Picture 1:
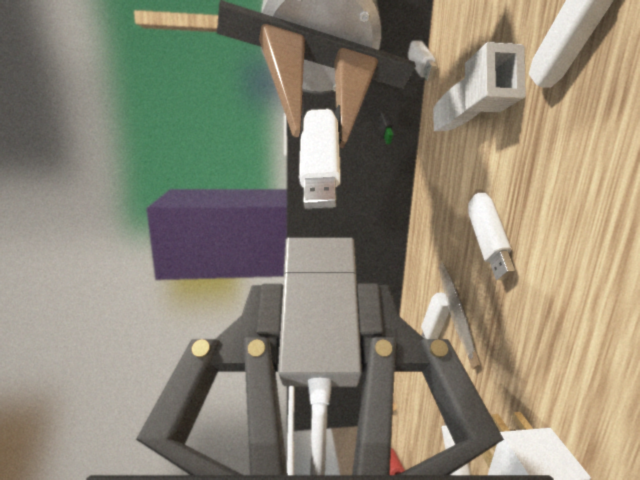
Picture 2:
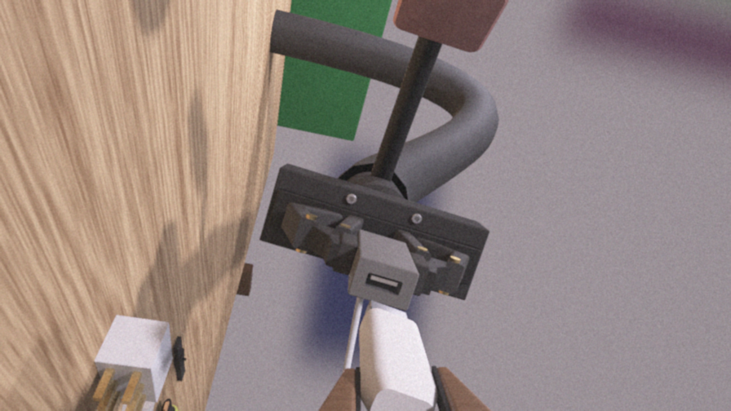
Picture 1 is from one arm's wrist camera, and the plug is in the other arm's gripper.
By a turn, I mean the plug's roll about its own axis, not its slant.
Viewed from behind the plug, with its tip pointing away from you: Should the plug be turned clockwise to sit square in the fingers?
no
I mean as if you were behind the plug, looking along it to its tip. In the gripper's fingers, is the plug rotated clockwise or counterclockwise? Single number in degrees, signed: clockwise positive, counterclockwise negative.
22
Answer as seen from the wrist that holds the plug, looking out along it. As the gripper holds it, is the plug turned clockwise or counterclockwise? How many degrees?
clockwise, 22°
